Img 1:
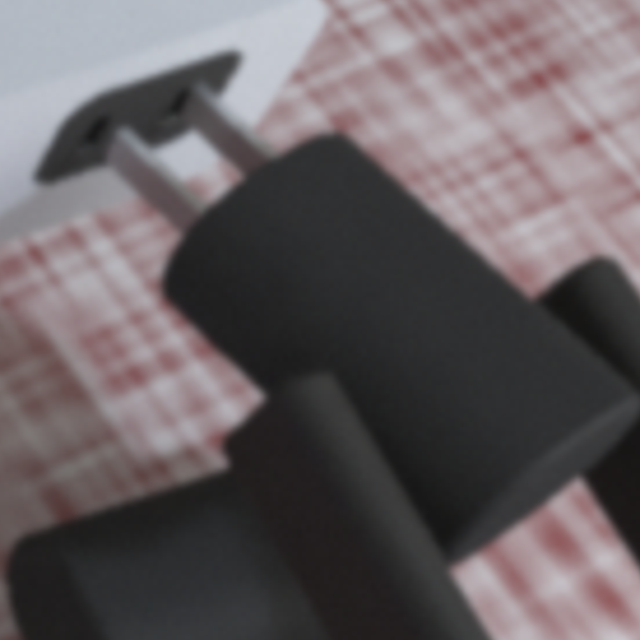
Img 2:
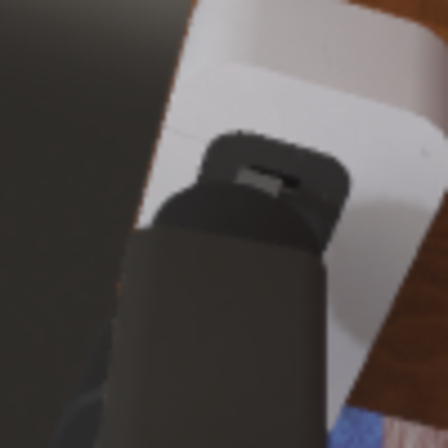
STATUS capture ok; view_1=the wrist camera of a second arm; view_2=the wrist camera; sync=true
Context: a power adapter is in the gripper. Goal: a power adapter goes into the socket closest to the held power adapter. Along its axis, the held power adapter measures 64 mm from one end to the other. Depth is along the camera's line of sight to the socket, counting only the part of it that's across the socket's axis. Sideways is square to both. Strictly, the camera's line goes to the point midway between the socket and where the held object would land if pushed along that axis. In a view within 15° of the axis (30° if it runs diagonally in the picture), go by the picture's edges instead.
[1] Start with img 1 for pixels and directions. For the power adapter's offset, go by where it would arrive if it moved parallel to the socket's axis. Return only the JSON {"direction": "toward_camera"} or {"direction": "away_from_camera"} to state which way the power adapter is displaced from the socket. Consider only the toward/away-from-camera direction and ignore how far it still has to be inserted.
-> {"direction": "toward_camera"}
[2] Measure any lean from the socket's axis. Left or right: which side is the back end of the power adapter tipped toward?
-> Right
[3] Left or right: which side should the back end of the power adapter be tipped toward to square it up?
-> Left
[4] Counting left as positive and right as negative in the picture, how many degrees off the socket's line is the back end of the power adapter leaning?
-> -12°
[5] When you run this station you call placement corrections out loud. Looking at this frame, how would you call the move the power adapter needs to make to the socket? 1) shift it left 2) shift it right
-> 1
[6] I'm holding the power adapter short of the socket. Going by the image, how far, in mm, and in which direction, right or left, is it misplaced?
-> 1.4 mm, right
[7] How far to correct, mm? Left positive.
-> 1.4 mm
